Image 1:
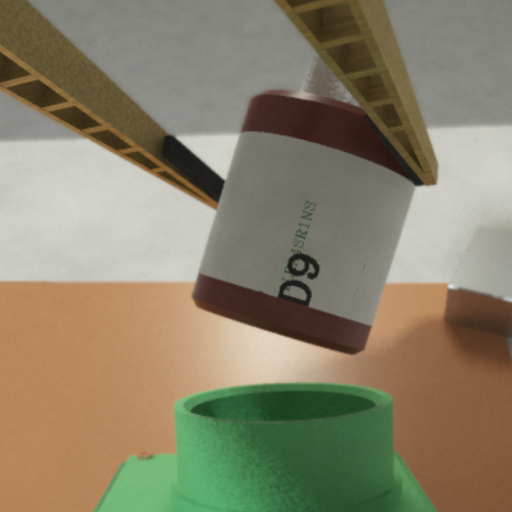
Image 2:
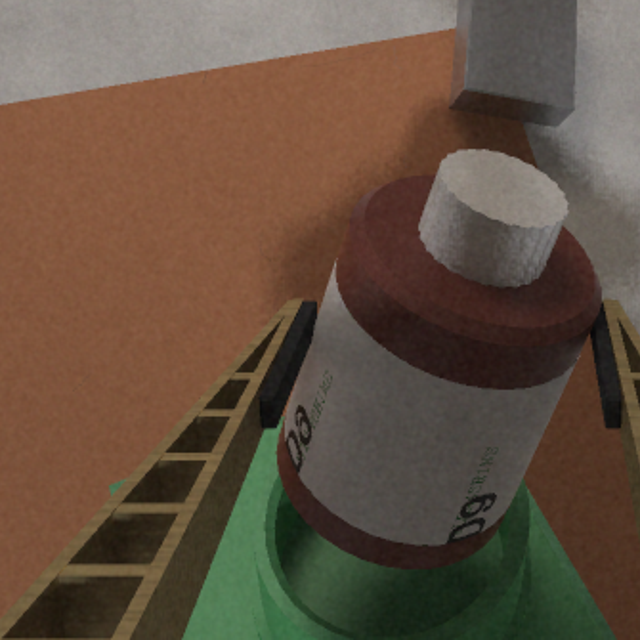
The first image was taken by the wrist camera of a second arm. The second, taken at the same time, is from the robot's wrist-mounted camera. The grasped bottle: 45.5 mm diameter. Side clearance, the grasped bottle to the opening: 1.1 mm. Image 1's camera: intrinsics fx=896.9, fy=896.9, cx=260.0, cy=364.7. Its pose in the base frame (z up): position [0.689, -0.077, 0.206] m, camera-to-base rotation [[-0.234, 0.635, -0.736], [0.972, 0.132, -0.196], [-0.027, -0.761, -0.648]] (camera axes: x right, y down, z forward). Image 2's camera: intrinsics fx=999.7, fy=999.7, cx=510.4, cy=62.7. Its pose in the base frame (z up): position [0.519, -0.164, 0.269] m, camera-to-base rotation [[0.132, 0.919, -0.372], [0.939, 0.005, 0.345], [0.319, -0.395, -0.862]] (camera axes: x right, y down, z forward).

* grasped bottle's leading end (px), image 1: [275, 330]
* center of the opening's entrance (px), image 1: [282, 400]
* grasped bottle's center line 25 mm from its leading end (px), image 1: [304, 234]
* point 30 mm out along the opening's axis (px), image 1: [278, 283]
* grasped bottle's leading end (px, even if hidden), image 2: [392, 471]
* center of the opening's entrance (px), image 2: [393, 510]
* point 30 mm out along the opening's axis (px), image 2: [394, 422]
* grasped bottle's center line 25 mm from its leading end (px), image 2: [431, 372]
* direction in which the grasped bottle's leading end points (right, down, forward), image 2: [-0.33, 0.87, 0.37]
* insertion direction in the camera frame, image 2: [-0.07, 0.81, 0.59]
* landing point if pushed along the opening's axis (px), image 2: [392, 522]
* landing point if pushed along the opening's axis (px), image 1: [277, 402]
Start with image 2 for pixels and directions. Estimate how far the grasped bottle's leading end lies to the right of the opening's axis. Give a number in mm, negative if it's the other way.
-0.3
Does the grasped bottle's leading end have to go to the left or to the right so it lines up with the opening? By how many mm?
0.3 mm right
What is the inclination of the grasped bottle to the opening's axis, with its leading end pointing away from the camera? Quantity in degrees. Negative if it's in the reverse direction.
-11
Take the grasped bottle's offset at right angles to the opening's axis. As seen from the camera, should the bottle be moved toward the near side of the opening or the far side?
far
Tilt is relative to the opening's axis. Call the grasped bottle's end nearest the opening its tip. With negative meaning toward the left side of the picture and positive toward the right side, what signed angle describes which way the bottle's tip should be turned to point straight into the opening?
+16°
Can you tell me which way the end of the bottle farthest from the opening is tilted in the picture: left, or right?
Right
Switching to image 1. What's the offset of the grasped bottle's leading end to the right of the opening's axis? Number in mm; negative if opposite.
-1.3
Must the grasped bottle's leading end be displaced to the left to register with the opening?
no
